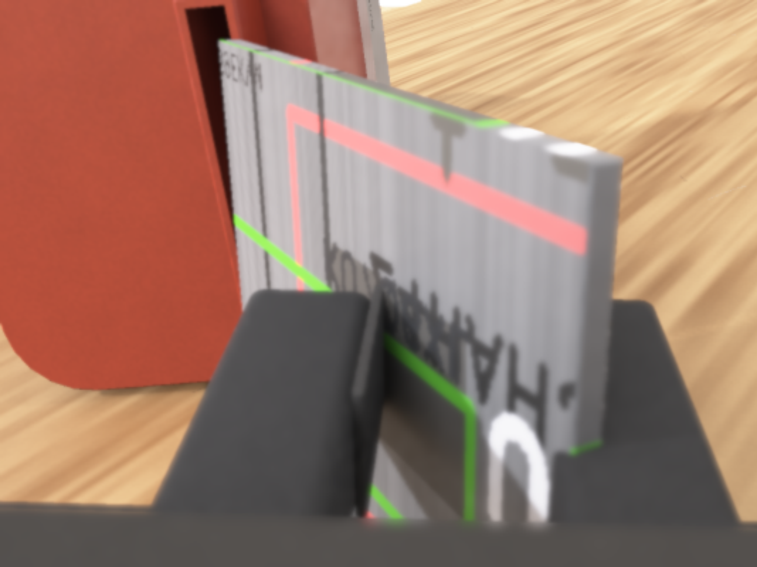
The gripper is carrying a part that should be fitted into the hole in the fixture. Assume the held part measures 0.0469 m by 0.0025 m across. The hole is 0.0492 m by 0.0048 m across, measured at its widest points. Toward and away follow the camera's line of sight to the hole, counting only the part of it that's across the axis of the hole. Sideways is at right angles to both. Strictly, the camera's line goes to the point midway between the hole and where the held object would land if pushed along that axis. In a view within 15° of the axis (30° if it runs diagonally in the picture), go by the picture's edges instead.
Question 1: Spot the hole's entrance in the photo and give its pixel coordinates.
(245, 204)
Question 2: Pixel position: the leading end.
(244, 229)
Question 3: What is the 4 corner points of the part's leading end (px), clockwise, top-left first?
(218, 40), (238, 39), (266, 390), (249, 394)
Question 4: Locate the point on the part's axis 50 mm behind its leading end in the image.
(427, 377)
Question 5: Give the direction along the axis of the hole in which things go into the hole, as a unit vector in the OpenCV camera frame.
[0.01, -0.47, 0.88]
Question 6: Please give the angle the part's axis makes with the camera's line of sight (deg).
23°
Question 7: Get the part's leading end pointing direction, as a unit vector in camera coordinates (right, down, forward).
[-0.50, -0.35, 0.79]
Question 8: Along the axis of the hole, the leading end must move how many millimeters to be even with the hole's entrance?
2 mm
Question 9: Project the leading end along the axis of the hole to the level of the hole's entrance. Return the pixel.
(248, 222)
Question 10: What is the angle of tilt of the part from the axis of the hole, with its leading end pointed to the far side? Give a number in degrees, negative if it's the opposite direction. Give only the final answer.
+21
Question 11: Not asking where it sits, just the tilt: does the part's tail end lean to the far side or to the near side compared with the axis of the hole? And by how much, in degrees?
near side, 21°
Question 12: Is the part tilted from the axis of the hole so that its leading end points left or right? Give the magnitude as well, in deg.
left, 23°
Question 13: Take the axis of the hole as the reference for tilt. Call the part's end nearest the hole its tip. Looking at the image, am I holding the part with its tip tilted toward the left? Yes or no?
Yes
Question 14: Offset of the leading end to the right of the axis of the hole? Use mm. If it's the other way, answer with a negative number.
+1
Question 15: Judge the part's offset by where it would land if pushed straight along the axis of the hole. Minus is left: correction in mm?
-1 mm
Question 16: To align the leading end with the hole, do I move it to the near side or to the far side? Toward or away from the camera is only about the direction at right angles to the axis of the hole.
near side
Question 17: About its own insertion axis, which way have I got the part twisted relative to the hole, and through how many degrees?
Clockwise, through 7 degrees.
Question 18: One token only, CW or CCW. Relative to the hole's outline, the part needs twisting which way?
CCW
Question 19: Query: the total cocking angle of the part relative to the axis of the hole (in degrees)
30°
